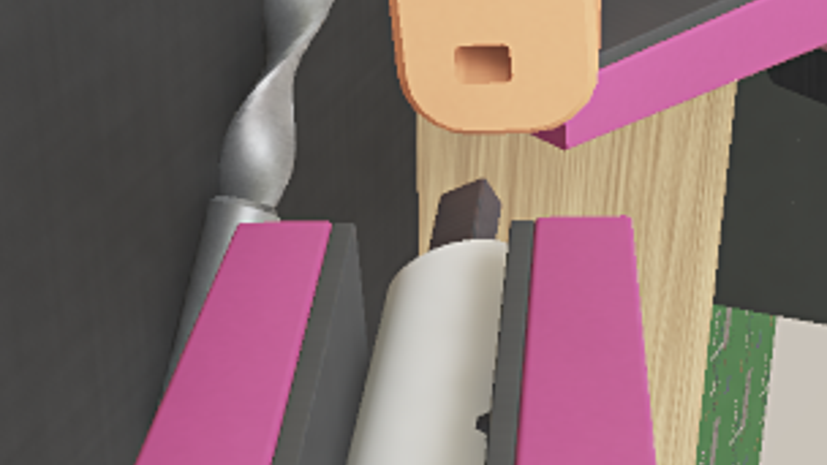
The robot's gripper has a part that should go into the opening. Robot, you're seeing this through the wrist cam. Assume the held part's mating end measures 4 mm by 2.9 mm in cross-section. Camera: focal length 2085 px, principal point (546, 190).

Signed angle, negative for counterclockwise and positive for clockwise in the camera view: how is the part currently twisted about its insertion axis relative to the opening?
-24°
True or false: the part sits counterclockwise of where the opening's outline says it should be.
True.
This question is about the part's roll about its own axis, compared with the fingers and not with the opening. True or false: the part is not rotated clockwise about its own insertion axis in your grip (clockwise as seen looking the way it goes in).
True
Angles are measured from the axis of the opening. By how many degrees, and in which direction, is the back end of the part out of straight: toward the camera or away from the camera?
3°, away from the camera
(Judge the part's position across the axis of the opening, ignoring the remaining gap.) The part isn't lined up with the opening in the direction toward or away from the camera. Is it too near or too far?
Too far
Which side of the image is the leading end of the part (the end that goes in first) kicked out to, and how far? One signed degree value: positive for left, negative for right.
-2°
